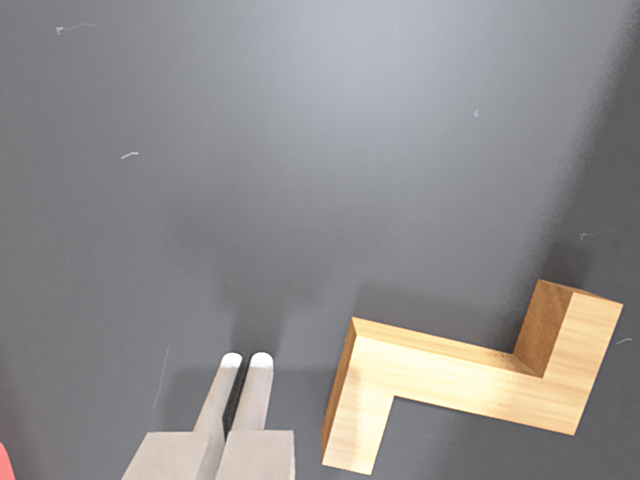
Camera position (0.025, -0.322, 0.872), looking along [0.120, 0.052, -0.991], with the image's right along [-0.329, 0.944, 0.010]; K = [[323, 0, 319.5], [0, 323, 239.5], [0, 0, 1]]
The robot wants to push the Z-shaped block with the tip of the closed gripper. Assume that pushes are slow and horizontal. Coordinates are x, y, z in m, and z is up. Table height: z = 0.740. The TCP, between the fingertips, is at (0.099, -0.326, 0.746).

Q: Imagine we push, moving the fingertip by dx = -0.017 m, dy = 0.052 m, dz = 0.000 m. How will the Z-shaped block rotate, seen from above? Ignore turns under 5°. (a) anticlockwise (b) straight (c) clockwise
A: b

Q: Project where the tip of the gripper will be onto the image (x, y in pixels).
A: (381, 368)

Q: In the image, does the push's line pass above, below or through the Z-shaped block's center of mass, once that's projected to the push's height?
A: Through it

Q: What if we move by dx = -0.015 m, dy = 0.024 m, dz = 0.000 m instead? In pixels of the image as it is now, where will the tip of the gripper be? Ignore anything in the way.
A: (315, 351)
